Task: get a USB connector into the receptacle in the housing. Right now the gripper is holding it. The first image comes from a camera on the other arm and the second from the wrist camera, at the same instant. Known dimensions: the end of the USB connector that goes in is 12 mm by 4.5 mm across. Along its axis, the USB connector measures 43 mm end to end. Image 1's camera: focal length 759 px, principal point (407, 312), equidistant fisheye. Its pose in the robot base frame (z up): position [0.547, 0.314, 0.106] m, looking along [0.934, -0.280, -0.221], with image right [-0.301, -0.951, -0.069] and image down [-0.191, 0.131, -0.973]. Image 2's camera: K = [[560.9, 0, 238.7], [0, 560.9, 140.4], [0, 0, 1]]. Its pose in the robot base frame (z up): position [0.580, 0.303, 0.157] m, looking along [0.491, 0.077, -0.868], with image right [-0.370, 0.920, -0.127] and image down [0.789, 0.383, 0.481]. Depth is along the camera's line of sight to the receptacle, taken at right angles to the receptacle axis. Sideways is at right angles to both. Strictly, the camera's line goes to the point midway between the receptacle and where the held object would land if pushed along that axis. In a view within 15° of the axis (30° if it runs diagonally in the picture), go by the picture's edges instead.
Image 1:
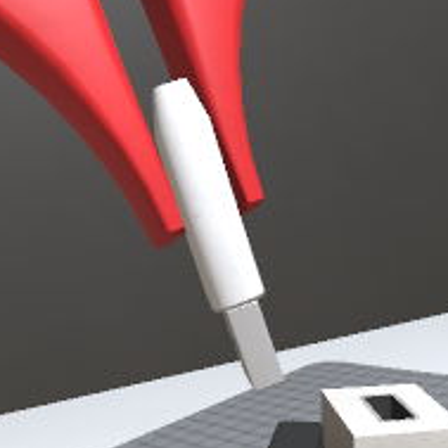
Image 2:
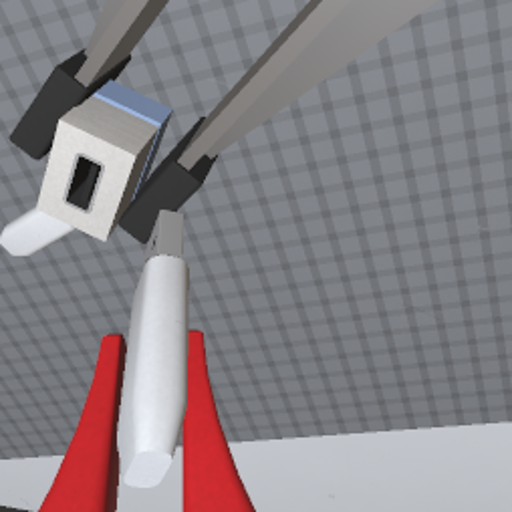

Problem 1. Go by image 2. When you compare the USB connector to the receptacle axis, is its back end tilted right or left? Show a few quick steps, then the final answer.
Tip at (164, 233)
30 mm back along its center line: (154, 378)
If it were straight, that would be at (94, 357)
The difference has a component of 61.2 px right
At about 6.83 px/mm, that's 61.2 / 6.83 = 9.0 mm
Its back end leans asin(9.0 / 30) = 17° that way, so its tip points left
Answer: Right
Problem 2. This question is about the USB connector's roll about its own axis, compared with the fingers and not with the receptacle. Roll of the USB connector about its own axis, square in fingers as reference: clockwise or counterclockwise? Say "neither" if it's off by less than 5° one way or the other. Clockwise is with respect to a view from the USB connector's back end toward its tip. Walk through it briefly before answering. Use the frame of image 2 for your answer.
Across its tip, its midline runs from (152, 231) to (175, 235)
Square in the fingers, that would run from (152, 234) to (175, 233)
So it's rolled about 20° clockwise
Answer: Clockwise
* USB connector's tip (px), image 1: (263, 376)
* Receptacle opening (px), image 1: (388, 407)
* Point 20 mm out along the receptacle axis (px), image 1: (389, 279)
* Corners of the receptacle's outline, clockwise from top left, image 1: (362, 397), (392, 394), (415, 418), (383, 421)
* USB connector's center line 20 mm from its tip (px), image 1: (218, 244)
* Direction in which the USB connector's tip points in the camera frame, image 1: [0.27, 0.93, 0.25]
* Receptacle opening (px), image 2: (83, 184)
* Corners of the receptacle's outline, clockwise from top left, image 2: (79, 155), (102, 165), (87, 211), (65, 201)
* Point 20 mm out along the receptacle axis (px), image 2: (30, 243)
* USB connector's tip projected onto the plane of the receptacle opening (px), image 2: (175, 212)
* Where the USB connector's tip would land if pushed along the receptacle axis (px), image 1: (265, 423)
